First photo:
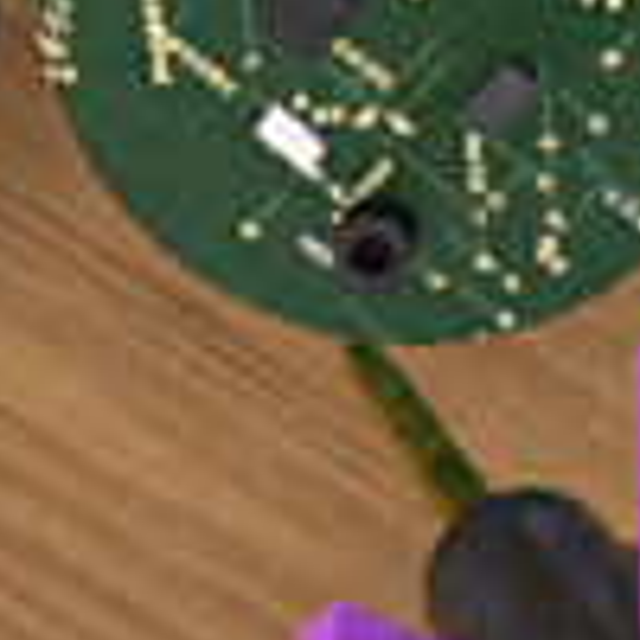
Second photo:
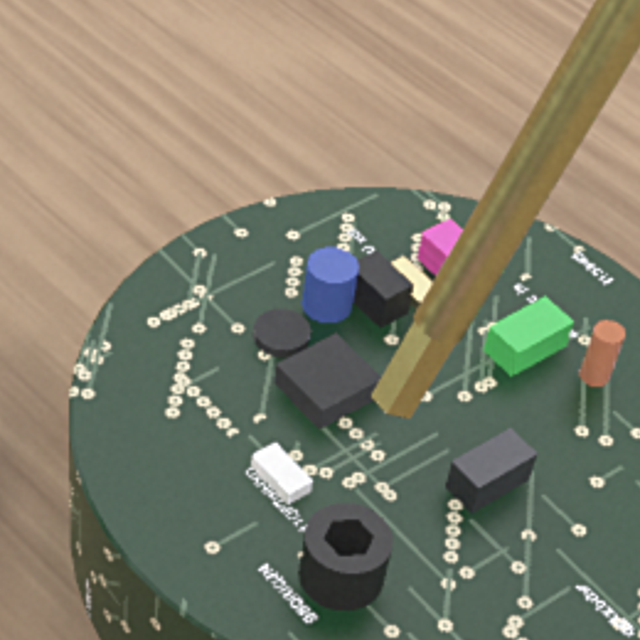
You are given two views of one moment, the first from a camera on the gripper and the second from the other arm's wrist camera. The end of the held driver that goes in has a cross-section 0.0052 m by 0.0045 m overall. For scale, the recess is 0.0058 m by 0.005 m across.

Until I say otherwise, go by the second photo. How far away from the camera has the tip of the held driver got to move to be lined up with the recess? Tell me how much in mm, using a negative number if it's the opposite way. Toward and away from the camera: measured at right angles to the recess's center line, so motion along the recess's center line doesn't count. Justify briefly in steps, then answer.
The second photo: tip at (392, 403), recess at (348, 537)
The first photo: tip at (360, 359), recess at (371, 255)
Let g be the gap along the axis, d the offset away from the second photo's camera, and s the offset to the right in the second photo
s ≈ 1.7 mm
In the second photo it looks 13.9 mm out along the axis: 0.62 g + 0.79 d - 0.01 s = 13.9
In the first photo it looks 10.8 mm out along the axis: 0.4 g - 0.87 d - 0.28 s = 10.8
Solving: g = 24.6 mm, d = -1.7 mm
Answer: 1.7

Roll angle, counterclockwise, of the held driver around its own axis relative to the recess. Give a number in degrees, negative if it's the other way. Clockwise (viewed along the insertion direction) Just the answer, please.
-1

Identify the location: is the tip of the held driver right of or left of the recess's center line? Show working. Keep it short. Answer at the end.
Tip at (392, 403), recess at (348, 537)
Gap along the axis ≈ 24.4 mm
Pushed straight in, it lands at (361, 551)
Its miss has a component of 15.0 px right
Scale that way ≈ 9.08 px/mm
Offset = 15.0 / 9.08 = 1.7 mm
Answer: right

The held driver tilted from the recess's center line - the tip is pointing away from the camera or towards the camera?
towards

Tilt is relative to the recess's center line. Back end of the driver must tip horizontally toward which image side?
Left

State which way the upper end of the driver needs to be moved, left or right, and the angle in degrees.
Left, 16 degrees

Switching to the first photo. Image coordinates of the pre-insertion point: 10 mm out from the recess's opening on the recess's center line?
(360, 290)

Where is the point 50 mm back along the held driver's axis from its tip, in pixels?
(451, 487)

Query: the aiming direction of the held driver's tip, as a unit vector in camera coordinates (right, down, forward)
[-0.28, -0.13, 0.95]

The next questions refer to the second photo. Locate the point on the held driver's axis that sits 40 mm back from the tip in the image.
(599, 54)

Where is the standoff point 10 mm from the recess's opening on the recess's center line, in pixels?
(360, 480)

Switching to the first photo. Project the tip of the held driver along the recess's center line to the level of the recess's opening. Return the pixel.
(386, 268)
